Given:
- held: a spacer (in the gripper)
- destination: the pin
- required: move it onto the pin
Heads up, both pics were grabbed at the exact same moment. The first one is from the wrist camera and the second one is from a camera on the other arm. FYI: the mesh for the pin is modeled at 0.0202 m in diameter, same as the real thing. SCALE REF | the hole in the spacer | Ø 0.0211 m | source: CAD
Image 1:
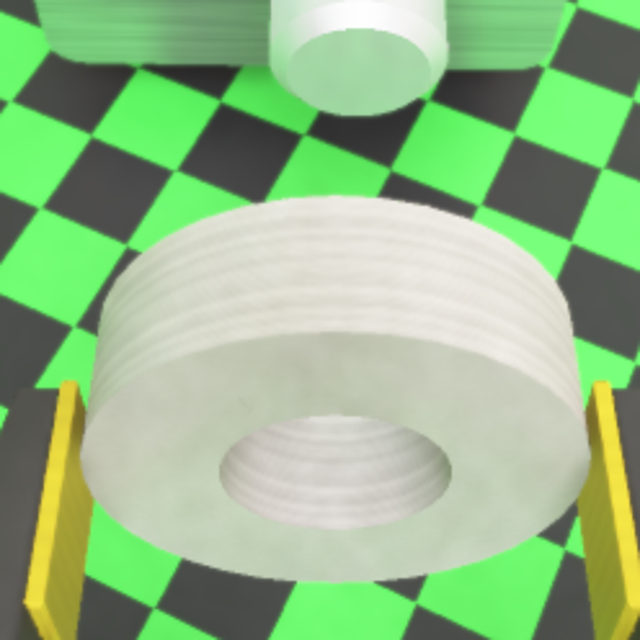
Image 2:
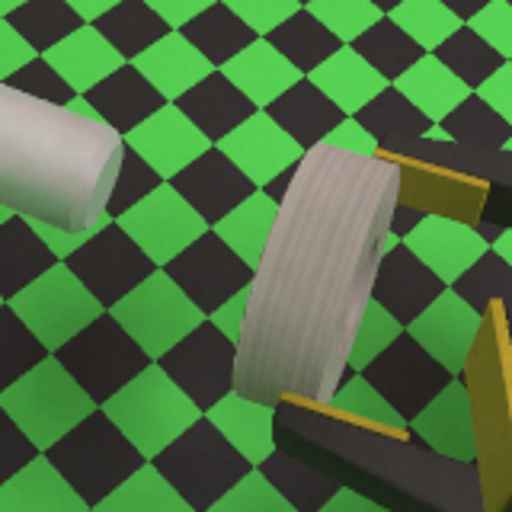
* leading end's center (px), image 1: (335, 346)
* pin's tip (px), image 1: (358, 74)
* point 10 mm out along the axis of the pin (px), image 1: (359, 147)
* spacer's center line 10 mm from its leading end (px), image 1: (335, 436)
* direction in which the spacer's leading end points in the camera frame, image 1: [0.00, -0.76, 0.65]
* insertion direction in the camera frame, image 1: [0.00, -0.85, 0.52]
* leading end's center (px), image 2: (280, 269)
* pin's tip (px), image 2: (104, 185)
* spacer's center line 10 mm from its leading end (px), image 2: (336, 287)
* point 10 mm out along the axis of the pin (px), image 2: (156, 207)
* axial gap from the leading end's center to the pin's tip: 34.1 mm
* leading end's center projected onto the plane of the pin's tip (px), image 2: (98, 196)
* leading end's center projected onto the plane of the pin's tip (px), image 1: (335, 70)
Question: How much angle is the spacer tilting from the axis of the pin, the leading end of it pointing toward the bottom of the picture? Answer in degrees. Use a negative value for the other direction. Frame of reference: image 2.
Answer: 4
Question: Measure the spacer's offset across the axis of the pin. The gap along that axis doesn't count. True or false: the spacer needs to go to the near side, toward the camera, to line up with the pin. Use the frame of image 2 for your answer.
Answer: False
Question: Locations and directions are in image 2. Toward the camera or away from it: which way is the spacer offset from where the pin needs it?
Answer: Toward
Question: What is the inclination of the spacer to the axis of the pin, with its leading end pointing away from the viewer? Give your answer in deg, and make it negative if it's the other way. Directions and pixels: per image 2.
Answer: 8
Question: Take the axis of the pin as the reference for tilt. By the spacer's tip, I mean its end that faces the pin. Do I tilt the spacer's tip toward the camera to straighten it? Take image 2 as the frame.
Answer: Yes.
